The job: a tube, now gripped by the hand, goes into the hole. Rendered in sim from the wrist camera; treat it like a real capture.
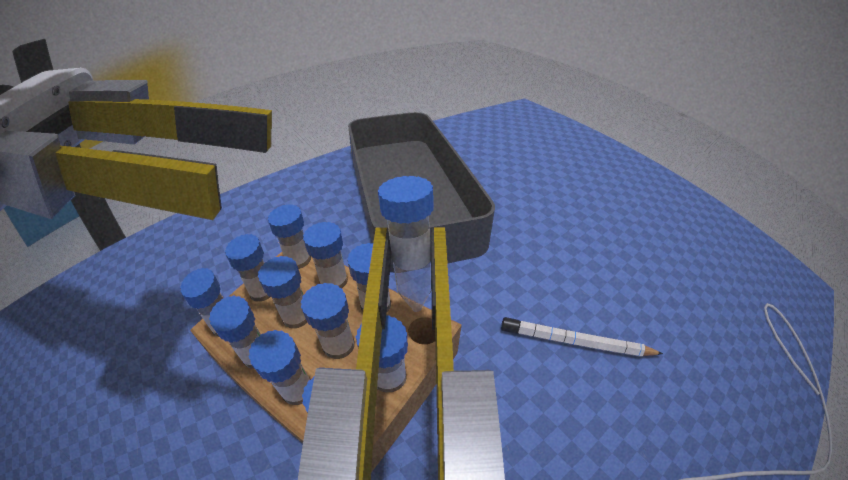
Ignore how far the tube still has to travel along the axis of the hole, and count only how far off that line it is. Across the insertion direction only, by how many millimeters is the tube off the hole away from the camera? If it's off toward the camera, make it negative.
+1 mm
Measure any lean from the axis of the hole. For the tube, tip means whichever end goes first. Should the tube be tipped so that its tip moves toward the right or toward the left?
Its tip should move toward the left.
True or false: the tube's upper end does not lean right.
true
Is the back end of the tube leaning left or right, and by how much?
Left, 3°
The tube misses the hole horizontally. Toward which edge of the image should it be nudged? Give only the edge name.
right
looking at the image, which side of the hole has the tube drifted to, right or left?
left
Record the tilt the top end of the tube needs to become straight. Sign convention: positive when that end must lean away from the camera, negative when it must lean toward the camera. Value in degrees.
-5°
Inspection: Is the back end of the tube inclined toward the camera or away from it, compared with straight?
The back end is inclined 5° away from the camera.
